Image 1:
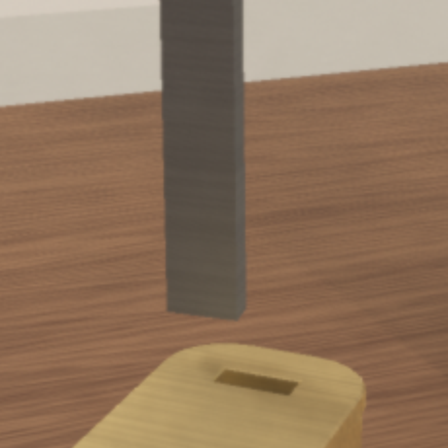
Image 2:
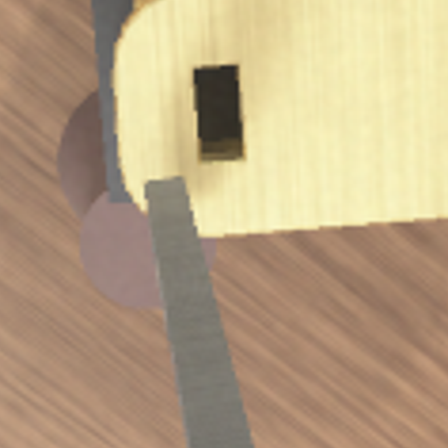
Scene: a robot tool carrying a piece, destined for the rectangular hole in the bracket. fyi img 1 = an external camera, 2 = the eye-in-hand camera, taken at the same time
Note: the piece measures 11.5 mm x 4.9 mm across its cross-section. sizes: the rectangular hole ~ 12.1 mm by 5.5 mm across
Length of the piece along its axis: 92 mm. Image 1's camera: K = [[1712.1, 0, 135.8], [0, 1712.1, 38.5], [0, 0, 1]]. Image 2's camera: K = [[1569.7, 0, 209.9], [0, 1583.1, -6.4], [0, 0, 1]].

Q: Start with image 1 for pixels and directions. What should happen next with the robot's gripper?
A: Swing the piece's back end 3° away from the camera, pivoting on its tip. Twist it 3° clockwise, as seen from its back end. Move the piece 7.8 mm right and 10.5 mm towards the camera. Then slide it straight in.
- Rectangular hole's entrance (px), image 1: (256, 380)
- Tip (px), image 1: (206, 310)
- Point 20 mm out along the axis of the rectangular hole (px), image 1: (258, 255)
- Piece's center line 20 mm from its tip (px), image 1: (204, 190)
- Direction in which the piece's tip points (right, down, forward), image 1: [0.03, 0.96, 0.27]
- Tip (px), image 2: (169, 223)
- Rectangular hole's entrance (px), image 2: (219, 114)
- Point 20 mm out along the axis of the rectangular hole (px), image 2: (227, 166)
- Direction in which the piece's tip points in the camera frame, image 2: [-0.10, -0.21, 0.97]
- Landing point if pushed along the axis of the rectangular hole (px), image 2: (168, 203)
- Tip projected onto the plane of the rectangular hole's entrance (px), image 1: (206, 352)
